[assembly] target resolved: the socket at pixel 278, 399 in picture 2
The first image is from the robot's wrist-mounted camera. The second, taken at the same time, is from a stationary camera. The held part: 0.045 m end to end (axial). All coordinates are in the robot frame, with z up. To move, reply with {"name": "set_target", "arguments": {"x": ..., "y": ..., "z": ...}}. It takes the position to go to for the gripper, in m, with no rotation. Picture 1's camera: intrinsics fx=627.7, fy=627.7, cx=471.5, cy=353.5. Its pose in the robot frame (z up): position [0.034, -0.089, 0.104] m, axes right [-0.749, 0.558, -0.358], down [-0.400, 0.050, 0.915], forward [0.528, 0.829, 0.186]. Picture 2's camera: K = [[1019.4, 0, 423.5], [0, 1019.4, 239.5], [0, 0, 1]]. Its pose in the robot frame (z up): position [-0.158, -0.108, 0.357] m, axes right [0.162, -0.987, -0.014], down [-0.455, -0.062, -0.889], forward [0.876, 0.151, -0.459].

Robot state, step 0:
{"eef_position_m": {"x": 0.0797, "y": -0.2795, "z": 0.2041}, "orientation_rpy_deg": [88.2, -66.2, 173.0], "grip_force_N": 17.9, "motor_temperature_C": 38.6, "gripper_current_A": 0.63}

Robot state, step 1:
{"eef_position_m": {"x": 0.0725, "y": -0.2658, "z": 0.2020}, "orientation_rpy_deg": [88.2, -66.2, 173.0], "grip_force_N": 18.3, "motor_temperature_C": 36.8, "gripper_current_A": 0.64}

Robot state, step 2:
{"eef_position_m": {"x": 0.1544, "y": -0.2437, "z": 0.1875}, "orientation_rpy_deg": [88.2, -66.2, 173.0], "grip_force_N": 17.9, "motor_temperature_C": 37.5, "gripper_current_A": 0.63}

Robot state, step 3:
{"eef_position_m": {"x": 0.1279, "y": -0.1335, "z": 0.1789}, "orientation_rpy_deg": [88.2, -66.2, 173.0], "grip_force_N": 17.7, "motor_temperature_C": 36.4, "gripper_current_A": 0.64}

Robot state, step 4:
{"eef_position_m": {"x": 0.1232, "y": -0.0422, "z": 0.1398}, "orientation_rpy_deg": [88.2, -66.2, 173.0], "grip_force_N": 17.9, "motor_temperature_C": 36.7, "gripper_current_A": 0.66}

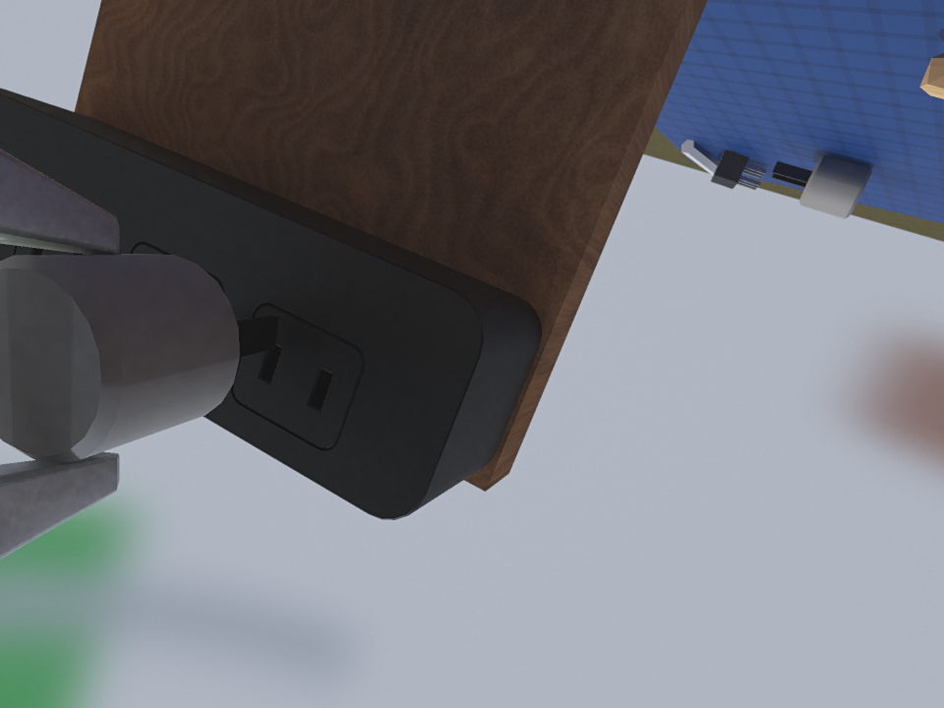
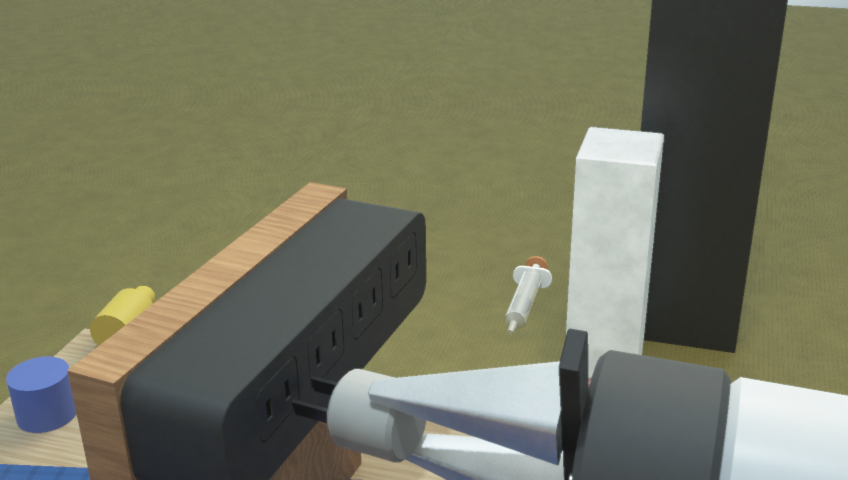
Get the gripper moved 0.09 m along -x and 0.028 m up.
{"name": "set_target", "arguments": {"x": 0.0332, "y": -0.0422, "z": 0.1678}}
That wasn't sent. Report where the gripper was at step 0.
{"x": 0.0797, "y": -0.2795, "z": 0.2041}
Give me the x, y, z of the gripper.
{"x": 0.1232, "y": -0.0422, "z": 0.1398}
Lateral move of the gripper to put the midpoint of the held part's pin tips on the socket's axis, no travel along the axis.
{"name": "set_target", "arguments": {"x": 0.1113, "y": -0.0392, "z": 0.1455}}
